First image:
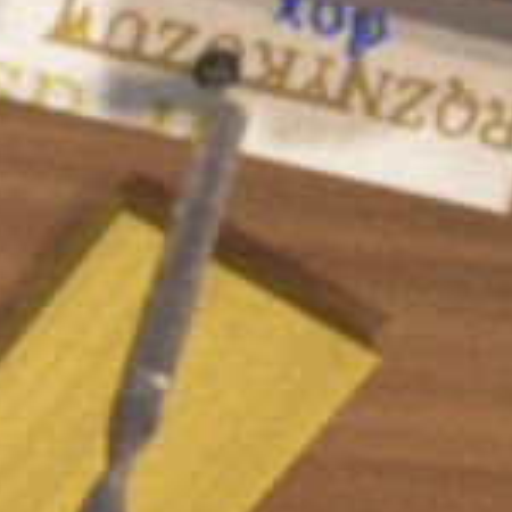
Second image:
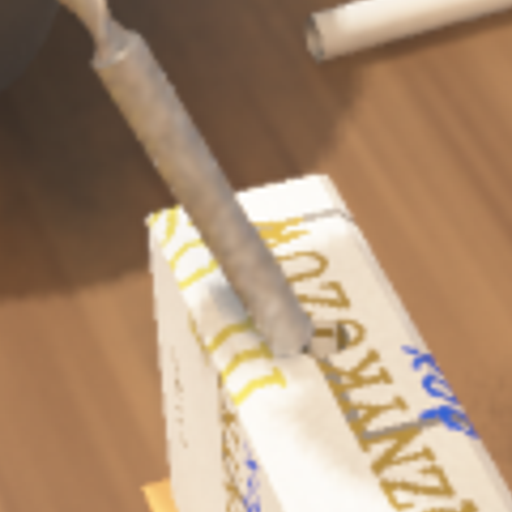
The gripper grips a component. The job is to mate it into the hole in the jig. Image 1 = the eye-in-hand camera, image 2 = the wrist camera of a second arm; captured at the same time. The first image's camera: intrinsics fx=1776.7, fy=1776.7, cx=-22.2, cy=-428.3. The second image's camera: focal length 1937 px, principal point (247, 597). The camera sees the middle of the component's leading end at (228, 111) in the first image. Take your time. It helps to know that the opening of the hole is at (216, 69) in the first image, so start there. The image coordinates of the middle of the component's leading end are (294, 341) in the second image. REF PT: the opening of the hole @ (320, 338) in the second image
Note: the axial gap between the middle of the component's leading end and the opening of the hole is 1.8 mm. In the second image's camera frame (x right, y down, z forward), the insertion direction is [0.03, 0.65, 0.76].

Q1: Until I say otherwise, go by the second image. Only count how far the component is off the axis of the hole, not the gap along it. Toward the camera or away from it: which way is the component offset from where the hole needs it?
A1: Toward

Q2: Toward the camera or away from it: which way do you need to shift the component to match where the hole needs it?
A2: Away

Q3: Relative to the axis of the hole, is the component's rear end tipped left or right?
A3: Left

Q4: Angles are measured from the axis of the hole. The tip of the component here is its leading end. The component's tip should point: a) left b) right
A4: a

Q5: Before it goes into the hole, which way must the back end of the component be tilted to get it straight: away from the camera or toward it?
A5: The back end must be tilted 8° toward the camera.
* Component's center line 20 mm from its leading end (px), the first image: (168, 308)
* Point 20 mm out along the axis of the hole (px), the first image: (252, 210)
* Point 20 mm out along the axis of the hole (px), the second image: (320, 121)
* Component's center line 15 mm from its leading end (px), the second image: (198, 184)
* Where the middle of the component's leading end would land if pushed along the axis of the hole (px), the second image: (294, 359)
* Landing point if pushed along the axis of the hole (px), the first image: (225, 99)

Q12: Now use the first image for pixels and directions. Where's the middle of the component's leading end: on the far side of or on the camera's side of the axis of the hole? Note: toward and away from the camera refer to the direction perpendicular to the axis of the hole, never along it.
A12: Far side

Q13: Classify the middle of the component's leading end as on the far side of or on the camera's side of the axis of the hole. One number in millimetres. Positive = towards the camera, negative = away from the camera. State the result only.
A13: -3
